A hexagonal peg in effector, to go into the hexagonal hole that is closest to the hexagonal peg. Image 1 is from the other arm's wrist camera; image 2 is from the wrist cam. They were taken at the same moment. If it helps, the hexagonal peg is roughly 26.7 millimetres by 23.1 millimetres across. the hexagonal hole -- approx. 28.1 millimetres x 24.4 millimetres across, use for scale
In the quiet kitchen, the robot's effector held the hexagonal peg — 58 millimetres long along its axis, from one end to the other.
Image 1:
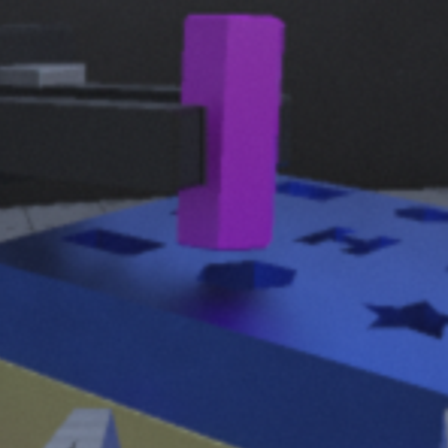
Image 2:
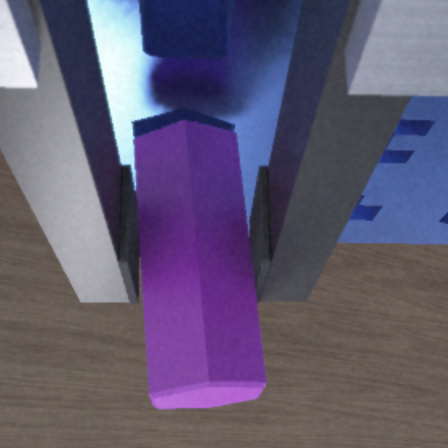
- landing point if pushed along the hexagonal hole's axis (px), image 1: (224, 268)
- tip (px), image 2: (185, 147)

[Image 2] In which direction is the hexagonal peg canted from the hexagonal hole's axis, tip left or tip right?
left

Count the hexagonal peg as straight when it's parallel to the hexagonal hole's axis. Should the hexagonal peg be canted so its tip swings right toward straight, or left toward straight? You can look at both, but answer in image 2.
Right
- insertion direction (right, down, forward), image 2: [-0.02, -0.96, 0.29]

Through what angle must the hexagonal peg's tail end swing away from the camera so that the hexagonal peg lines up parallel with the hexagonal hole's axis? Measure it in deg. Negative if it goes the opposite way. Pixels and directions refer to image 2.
3

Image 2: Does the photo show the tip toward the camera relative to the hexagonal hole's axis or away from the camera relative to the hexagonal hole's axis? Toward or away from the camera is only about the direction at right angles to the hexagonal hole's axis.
toward

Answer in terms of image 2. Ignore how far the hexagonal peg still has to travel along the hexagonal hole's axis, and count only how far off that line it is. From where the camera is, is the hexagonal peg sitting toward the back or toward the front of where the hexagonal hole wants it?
front
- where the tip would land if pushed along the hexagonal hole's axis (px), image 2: (185, 121)
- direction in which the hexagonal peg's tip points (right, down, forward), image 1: [-0.06, 0.94, 0.34]
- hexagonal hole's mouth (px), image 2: (183, 136)
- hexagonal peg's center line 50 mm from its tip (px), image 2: (204, 358)
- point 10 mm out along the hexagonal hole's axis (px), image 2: (183, 174)
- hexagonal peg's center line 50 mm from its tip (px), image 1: (234, 50)
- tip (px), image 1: (225, 243)
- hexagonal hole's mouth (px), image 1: (247, 274)
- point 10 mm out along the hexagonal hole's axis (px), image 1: (248, 237)

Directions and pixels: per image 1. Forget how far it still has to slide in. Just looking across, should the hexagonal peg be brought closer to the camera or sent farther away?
closer

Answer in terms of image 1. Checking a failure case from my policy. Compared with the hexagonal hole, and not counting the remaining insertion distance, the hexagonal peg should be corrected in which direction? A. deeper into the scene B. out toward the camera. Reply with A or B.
B

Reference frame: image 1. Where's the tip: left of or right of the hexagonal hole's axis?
left

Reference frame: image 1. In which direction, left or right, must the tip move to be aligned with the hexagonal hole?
right
